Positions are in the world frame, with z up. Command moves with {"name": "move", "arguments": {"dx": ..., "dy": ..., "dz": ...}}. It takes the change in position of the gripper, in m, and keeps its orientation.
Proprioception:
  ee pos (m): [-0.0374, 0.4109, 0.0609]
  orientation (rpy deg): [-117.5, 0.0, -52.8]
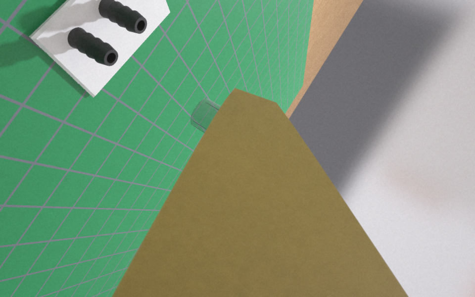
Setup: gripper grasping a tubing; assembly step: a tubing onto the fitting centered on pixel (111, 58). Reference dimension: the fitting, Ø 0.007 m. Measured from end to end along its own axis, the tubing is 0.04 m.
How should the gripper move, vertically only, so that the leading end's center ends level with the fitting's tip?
{"name": "move", "arguments": {"dx": 0.0000, "dy": 0.0000, "dz": -0.0298}}
